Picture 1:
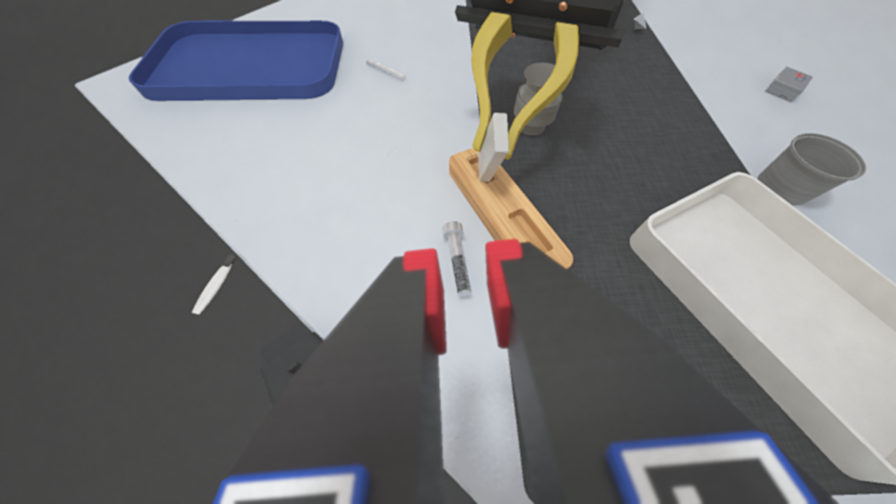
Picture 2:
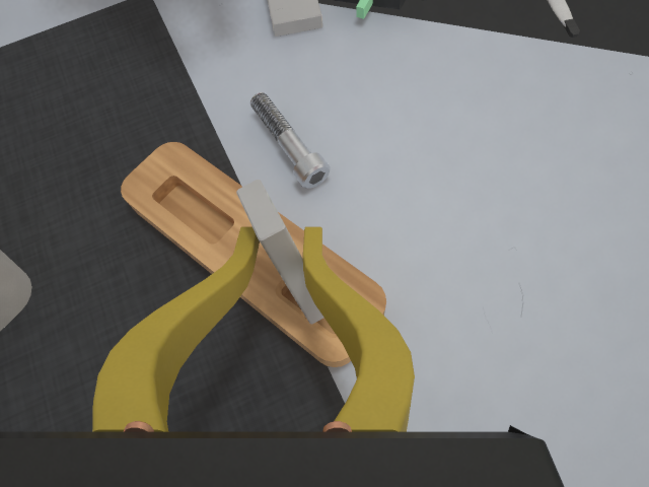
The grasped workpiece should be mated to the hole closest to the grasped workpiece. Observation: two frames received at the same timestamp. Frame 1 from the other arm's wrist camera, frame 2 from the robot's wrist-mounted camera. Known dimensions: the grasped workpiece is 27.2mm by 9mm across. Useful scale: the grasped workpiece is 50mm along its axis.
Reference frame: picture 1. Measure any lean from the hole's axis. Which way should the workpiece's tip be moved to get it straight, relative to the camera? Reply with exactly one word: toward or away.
toward

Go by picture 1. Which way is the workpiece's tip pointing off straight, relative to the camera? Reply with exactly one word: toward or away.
away

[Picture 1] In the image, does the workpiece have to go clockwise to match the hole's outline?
No.

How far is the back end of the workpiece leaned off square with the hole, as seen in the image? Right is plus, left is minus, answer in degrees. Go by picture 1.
8.8°

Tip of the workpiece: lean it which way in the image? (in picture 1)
Right

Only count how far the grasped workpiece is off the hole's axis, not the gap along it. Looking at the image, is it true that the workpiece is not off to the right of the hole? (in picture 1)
No

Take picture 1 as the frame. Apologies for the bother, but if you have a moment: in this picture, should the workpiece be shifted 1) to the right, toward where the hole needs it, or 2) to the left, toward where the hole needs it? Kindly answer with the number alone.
2

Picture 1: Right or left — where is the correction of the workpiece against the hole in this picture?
Left

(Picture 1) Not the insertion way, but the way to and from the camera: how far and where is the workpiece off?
2 mm too close to the camera

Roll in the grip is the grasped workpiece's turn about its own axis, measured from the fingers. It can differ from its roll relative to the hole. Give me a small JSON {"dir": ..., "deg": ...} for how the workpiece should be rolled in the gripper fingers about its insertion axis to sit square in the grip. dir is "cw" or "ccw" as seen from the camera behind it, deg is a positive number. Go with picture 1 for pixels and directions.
{"dir": "cw", "deg": 23.5}

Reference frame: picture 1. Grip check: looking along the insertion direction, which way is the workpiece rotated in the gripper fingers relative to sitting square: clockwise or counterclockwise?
Counterclockwise
